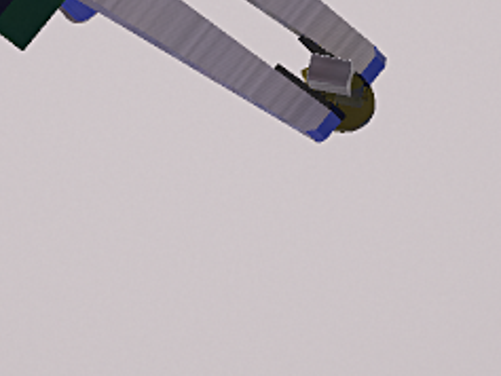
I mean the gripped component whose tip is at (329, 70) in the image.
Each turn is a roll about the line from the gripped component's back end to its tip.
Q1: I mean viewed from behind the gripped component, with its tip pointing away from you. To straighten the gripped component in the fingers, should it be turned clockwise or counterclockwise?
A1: counterclockwise
